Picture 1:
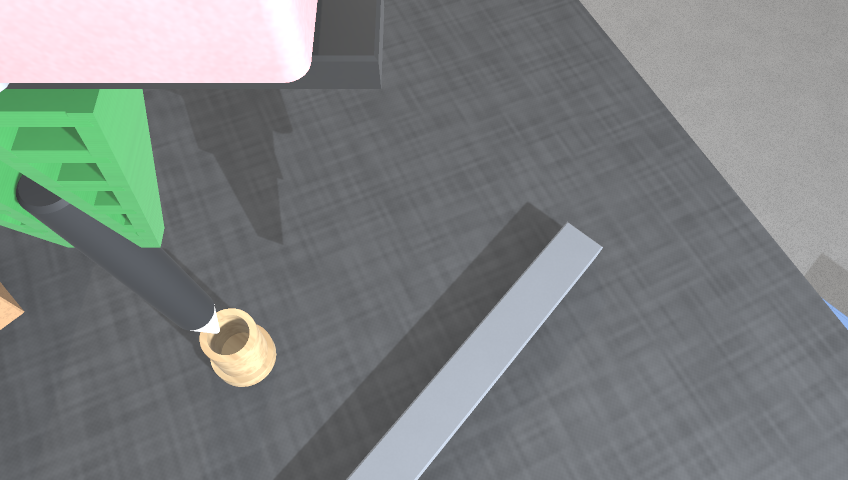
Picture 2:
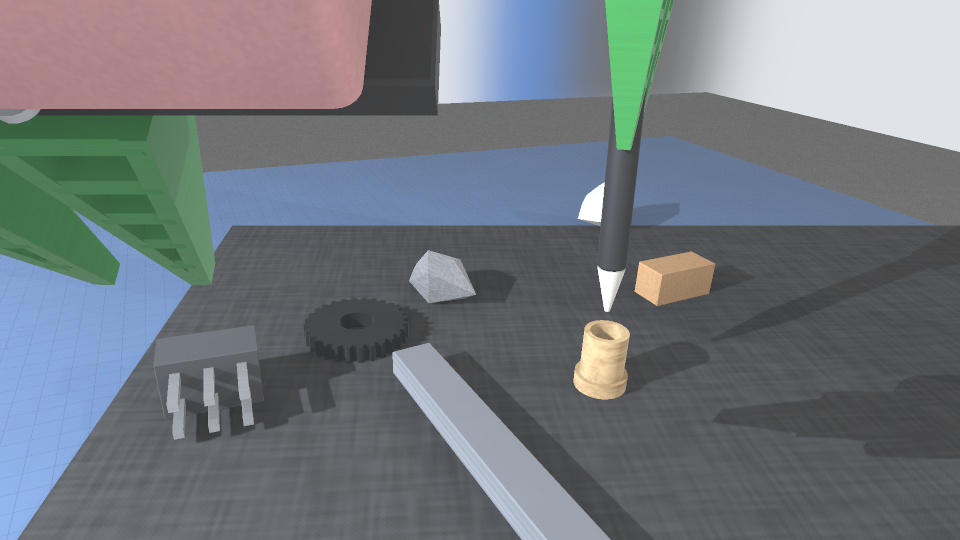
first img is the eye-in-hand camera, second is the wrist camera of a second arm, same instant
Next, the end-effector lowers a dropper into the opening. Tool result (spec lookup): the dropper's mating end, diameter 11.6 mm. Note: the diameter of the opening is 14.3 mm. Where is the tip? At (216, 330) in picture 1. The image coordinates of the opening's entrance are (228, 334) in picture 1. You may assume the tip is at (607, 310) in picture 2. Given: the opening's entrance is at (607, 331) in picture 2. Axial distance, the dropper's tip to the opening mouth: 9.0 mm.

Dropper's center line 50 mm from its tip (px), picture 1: (152, 274)
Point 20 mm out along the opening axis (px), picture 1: (212, 314)
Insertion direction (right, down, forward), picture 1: [-0.05, 0.45, 0.89]
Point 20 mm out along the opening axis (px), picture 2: (613, 289)
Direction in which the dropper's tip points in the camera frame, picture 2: [-0.02, 0.93, 0.38]
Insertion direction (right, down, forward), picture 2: [-0.04, 0.90, 0.43]
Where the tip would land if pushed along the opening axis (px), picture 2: (604, 328)
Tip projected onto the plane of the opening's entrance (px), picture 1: (223, 338)
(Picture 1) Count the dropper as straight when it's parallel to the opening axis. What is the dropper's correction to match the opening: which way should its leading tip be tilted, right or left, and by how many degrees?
Left, 3 degrees
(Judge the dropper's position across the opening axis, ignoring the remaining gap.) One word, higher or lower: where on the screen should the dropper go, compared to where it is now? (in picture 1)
higher
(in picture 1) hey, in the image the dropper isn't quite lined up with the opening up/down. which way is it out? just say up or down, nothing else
down
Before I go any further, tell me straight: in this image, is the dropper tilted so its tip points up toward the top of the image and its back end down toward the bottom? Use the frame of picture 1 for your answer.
Yes
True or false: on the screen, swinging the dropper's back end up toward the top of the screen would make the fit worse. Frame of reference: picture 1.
False
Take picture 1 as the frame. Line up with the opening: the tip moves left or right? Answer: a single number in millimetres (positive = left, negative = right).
-1.5
